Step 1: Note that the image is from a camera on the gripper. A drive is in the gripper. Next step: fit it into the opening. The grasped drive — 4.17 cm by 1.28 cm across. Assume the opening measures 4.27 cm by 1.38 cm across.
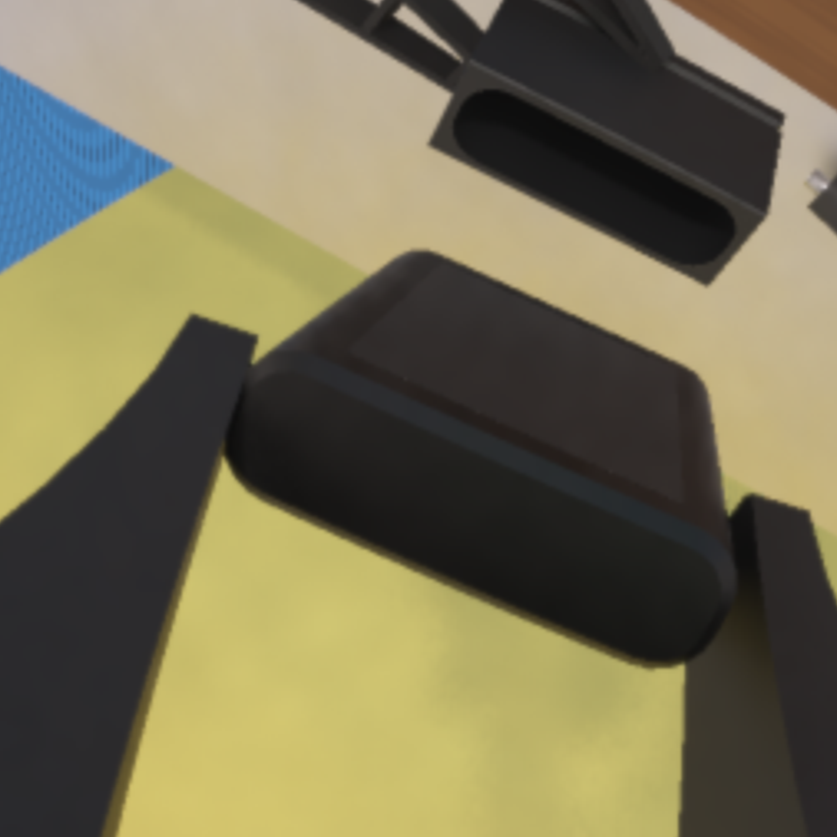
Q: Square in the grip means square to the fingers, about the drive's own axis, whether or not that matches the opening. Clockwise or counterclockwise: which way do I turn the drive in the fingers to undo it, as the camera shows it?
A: counterclockwise

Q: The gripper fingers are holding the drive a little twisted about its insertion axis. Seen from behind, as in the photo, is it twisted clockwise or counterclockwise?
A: Clockwise

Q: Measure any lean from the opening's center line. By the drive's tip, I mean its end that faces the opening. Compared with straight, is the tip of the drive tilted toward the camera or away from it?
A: The tip is tilted 34.8° away from the camera.

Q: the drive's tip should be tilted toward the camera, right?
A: yes

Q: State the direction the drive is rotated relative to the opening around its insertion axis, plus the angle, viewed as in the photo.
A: counterclockwise, 5.6°

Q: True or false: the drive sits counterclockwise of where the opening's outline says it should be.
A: True.

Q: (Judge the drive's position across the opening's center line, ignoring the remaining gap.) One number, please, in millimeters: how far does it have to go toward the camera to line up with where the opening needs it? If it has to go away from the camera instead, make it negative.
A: -3 mm
